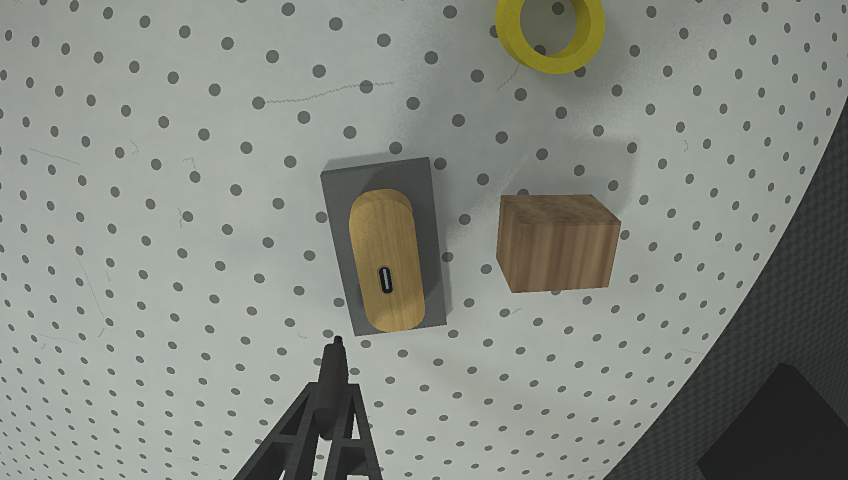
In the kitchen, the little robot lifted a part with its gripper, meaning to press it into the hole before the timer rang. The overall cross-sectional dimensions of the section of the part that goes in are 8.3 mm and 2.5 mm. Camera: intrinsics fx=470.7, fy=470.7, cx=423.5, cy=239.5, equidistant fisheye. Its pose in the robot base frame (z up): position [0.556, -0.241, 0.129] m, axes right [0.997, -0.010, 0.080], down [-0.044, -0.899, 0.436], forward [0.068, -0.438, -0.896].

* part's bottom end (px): (339, 345)
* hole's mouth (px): (385, 280)
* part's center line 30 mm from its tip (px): (328, 420)
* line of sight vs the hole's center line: 31 degrees
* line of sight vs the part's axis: 41 degrees
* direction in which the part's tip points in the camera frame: [-0.04, -0.47, 0.88]
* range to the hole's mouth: 13.5 cm
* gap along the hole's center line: 3.3 mm
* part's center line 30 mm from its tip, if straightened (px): (332, 417)
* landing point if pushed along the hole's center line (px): (340, 338)

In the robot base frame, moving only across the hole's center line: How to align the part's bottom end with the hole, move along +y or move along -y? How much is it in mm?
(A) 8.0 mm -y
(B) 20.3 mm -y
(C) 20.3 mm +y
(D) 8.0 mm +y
C

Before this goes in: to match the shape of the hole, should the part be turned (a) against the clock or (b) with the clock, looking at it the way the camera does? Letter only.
a

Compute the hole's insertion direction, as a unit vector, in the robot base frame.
[0.00, 0.00, -1.00]

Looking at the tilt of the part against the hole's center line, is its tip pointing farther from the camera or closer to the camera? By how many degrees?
closer, 2 degrees

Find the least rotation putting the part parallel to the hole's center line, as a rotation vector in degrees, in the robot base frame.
[-2, 2, 0]

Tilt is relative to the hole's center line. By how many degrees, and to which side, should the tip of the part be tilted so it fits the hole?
2° to the left

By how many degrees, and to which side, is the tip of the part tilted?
2° to the right

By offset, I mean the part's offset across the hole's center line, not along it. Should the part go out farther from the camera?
No

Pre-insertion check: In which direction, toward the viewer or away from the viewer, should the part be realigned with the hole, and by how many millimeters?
Toward the viewer, 22.1 mm

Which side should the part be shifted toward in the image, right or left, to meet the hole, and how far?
Right, 12.7 mm

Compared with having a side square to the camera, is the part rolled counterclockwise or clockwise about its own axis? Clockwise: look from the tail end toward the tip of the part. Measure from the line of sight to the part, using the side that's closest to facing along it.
counterclockwise
